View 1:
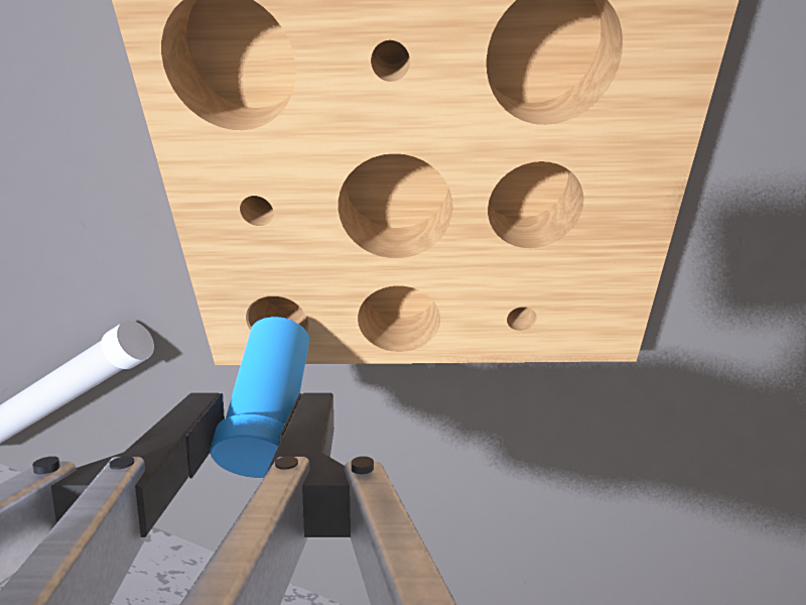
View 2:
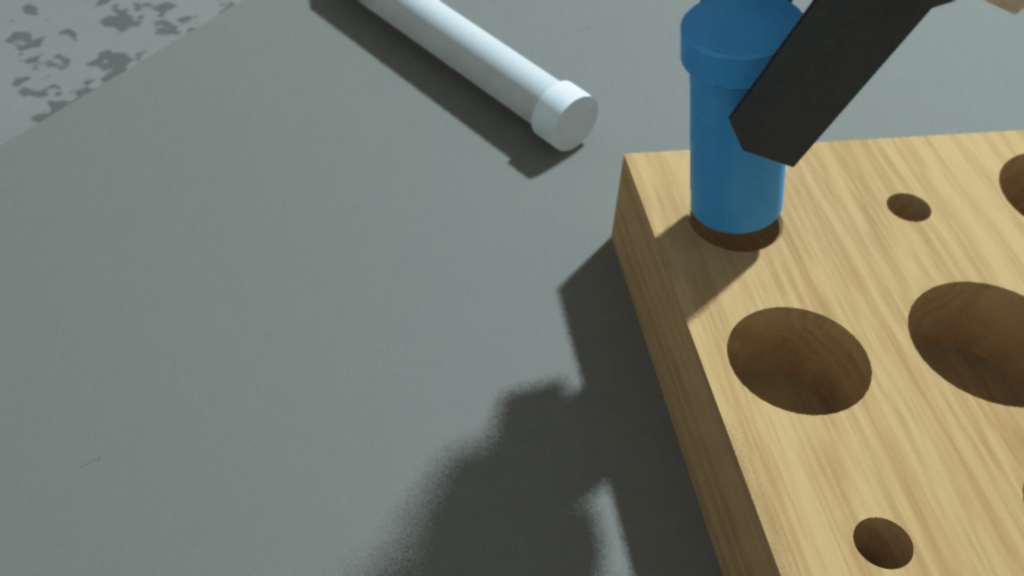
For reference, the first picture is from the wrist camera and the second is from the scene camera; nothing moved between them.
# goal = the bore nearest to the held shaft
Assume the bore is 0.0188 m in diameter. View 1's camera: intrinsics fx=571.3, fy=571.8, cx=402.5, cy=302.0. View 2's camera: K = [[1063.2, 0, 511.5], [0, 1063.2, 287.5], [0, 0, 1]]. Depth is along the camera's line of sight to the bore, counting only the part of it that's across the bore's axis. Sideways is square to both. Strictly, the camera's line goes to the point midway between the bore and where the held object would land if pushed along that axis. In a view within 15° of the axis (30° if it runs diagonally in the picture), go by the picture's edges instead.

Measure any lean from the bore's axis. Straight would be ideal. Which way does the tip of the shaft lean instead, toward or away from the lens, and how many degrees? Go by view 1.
Toward the lens, 9°
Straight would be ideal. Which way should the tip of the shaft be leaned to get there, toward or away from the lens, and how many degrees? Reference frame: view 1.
Away from the lens, 9°
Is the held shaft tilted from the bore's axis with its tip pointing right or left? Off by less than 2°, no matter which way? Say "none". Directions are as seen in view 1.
Left
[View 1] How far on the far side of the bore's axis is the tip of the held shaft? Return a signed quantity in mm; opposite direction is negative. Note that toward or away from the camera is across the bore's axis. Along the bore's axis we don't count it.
0.6
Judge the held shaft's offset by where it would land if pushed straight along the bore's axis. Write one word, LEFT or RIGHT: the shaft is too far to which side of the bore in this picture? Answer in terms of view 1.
RIGHT
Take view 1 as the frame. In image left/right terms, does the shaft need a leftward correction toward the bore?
Yes
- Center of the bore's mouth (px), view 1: (277, 321)
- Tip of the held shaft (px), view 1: (280, 333)
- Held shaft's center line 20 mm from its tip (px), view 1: (268, 385)
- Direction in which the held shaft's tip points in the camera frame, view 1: [0.02, -0.71, 0.70]
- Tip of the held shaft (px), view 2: (735, 207)
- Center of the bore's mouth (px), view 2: (735, 219)
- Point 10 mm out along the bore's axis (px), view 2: (744, 181)
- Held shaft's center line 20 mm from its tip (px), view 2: (738, 129)
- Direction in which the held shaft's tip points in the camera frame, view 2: [0.12, 0.70, 0.71]
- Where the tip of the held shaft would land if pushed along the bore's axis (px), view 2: (731, 225)
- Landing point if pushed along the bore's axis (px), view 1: (283, 324)
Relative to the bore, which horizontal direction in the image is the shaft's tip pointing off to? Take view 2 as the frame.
Right
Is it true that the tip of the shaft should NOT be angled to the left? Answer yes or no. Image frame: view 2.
no
